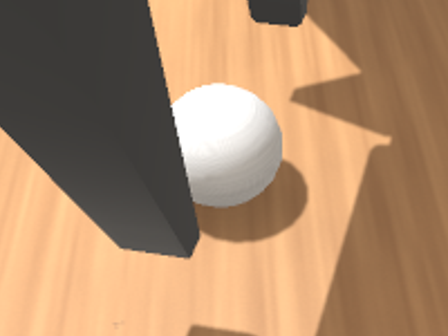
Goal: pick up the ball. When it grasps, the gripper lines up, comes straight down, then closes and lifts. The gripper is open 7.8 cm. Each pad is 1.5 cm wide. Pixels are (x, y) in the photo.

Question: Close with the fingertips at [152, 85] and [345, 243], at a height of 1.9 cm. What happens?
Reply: It's held firmly, and lifts cleanly.
